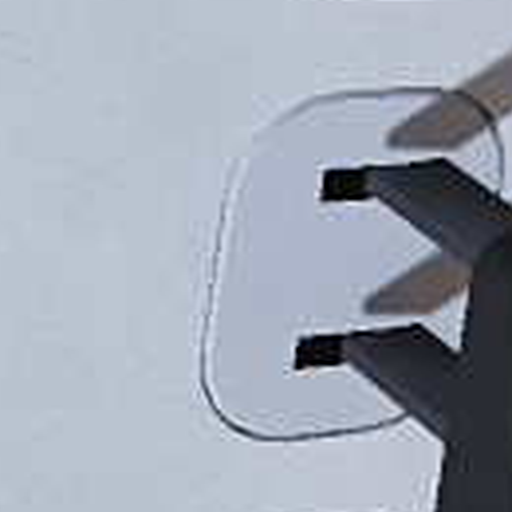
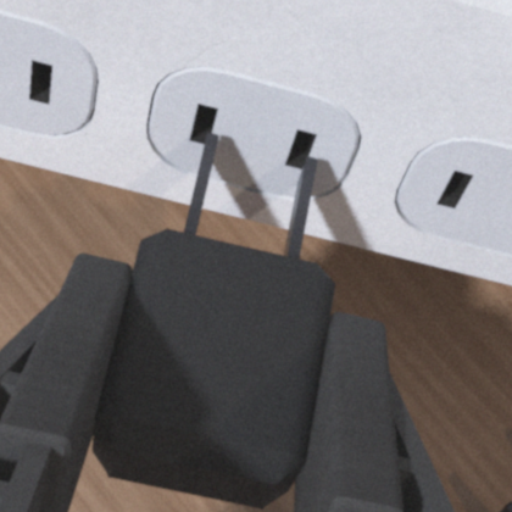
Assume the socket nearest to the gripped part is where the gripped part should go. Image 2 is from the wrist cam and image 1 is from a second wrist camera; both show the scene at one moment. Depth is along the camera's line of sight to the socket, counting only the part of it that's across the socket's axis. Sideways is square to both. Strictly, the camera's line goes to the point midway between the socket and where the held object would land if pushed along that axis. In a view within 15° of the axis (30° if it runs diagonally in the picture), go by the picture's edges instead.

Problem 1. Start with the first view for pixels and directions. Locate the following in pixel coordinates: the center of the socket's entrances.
(357, 266)
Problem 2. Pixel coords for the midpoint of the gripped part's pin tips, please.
(389, 254)
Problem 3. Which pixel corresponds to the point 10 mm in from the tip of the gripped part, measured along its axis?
(473, 320)
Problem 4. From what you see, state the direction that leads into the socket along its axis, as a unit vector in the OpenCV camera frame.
[-0.50, -0.37, 0.78]
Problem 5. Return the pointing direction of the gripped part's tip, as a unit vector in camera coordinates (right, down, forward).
[-0.61, -0.36, 0.70]
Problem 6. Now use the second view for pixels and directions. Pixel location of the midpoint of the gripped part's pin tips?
(259, 156)
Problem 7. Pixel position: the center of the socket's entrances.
(252, 137)
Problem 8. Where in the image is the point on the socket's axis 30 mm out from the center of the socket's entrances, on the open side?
(210, 335)
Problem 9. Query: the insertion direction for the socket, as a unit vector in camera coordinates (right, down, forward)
[0.12, -0.81, 0.57]
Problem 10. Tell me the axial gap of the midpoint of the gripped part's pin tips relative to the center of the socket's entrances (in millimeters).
1.5
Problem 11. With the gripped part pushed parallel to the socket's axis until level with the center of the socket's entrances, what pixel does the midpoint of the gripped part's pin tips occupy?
(261, 147)
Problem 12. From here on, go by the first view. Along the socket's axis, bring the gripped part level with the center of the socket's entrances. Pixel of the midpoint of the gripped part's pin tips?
(380, 245)
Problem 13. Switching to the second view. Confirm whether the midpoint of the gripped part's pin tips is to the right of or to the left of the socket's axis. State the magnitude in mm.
1.4 mm right
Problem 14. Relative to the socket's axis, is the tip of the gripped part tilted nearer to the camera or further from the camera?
Nearer
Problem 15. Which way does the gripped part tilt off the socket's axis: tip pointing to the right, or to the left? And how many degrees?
0°
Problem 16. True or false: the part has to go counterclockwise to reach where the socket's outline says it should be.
False.
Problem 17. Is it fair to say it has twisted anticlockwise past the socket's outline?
Yes
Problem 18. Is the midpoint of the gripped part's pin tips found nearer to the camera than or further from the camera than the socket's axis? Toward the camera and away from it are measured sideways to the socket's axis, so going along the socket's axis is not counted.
Further
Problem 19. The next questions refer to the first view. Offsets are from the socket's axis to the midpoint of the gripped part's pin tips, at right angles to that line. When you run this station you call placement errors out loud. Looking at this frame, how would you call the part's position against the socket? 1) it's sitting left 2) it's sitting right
2
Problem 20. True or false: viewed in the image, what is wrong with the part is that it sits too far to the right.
True
